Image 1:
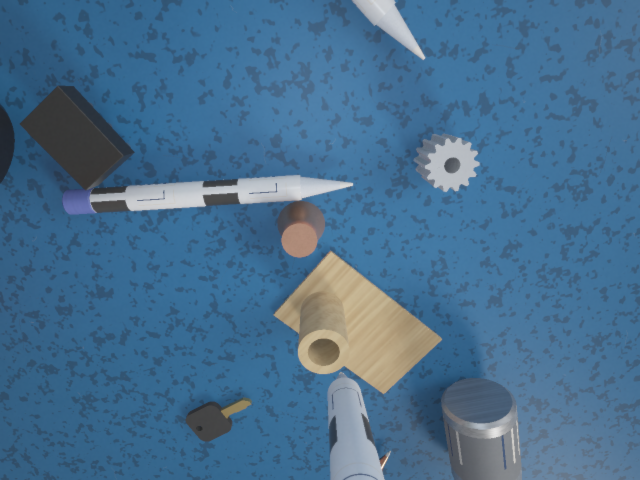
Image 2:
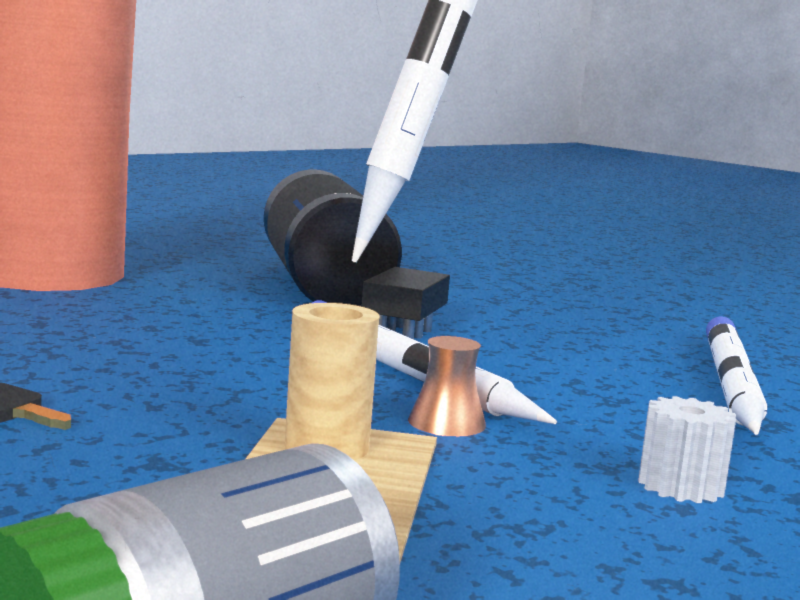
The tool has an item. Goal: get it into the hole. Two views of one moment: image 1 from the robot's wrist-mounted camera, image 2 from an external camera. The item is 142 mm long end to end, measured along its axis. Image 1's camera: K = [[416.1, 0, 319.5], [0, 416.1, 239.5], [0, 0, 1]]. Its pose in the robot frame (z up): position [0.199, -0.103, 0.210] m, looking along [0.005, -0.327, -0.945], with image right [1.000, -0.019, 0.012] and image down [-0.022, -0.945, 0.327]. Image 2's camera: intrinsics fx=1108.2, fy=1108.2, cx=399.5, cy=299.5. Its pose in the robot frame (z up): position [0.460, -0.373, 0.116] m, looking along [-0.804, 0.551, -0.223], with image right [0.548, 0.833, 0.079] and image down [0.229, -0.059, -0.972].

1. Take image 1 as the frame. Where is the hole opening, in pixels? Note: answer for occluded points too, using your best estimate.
[323, 352]
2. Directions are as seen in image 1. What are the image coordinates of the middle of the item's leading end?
[341, 373]
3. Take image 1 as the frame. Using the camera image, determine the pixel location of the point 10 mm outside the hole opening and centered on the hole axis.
[324, 365]
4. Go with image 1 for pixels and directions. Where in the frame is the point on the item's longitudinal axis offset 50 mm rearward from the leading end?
[348, 421]
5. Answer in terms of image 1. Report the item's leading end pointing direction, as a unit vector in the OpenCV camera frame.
[0.01, 0.02, 1.00]
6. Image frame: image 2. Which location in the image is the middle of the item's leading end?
[354, 261]
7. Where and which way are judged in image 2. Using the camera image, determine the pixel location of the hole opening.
[336, 313]
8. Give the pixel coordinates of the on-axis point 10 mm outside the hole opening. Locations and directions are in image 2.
[338, 278]
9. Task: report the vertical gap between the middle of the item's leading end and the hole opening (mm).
16 mm
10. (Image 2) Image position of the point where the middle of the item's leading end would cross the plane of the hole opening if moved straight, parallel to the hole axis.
[349, 319]
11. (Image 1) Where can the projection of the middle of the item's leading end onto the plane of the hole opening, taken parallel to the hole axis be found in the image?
[339, 351]
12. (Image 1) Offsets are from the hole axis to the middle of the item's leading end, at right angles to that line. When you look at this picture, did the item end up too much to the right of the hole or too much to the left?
right
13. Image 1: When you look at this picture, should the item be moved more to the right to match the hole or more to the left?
left
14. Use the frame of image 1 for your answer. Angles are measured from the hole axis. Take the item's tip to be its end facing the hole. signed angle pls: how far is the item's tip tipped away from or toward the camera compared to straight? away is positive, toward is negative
+20°
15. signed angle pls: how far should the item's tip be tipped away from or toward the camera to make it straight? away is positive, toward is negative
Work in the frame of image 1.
-20°
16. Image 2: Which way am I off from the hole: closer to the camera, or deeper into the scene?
Closer to the camera.
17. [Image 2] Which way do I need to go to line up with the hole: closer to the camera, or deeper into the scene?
Deeper into the scene.
